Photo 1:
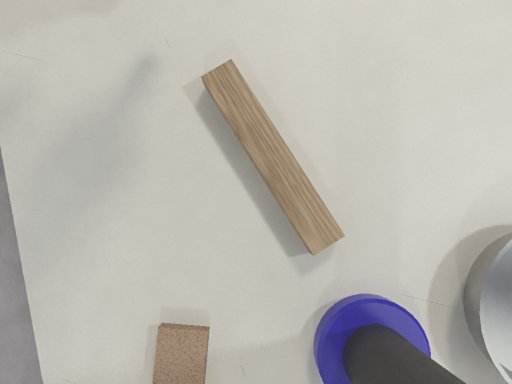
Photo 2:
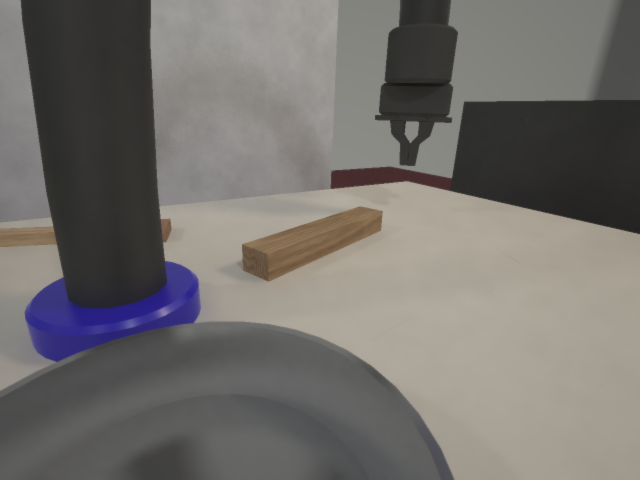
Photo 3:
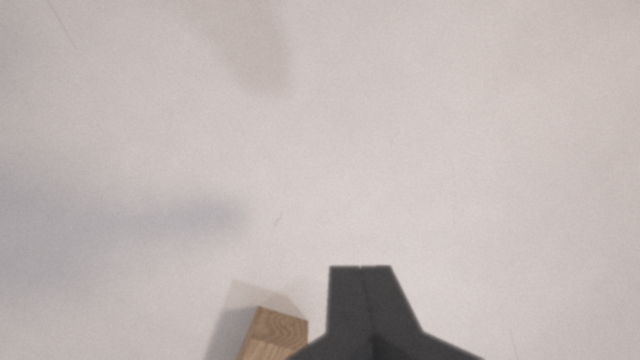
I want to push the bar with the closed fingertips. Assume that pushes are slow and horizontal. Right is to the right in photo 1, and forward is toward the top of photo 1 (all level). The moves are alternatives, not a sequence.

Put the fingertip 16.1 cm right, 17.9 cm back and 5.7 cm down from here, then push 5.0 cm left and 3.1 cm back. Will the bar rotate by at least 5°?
Yes.

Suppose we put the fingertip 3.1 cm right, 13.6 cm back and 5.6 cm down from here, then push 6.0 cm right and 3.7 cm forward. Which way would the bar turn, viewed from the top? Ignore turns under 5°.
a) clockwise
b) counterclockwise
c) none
a

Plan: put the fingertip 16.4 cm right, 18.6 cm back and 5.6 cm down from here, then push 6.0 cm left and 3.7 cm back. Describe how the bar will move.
It slides, and turns clockwise by about 25° (seen from above).

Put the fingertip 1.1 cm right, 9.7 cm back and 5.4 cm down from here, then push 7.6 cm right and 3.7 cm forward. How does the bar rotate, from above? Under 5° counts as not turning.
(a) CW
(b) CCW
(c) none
a

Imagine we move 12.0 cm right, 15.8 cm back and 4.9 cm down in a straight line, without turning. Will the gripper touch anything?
Yes.

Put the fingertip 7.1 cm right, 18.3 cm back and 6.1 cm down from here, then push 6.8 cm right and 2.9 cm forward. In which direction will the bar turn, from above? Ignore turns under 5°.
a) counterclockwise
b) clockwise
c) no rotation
a
